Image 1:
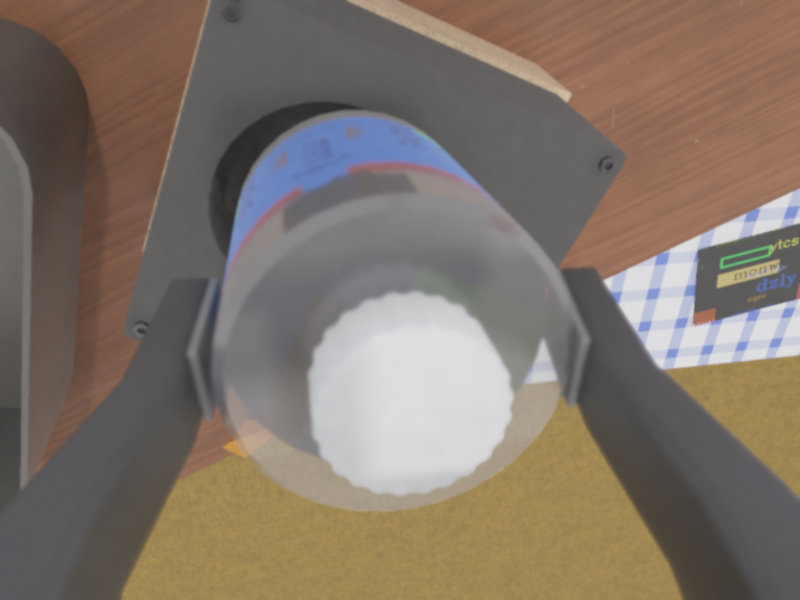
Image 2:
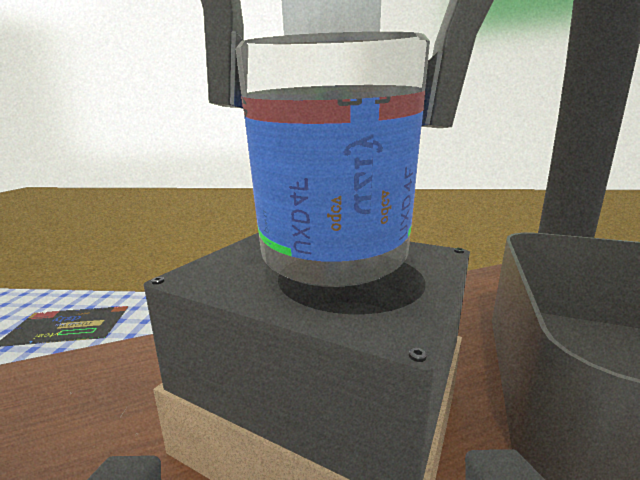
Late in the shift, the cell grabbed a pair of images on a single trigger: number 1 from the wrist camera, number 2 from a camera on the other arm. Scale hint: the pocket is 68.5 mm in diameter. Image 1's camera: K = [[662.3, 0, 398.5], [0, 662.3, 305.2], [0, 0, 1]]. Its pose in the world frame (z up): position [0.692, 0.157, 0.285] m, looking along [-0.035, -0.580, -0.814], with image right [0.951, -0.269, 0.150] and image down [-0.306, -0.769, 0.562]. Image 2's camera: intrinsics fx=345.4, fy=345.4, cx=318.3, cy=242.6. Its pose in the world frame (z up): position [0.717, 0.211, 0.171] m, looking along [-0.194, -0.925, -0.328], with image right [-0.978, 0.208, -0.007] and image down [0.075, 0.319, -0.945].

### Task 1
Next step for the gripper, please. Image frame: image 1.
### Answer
Tilt the held container's tail end 9° away from the camera, pivoting on its leading end. Shift the held container 8.0 mm left and 2.2 mm away from the camera. Then guide it straight in.
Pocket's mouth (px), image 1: (324, 213)
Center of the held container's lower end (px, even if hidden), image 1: (354, 226)
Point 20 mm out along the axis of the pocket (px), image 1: (328, 245)
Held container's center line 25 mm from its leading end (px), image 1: (364, 258)
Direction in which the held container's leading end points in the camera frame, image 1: [-0.16, -0.43, 0.89]
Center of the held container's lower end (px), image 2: (334, 247)
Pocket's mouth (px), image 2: (350, 276)
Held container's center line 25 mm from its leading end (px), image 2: (333, 195)
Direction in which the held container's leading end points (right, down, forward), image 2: [0.03, 0.88, 0.46]
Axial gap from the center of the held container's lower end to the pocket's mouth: 15.5 mm
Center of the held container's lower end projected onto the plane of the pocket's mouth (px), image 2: (334, 279)
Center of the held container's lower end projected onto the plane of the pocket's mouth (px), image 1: (349, 202)
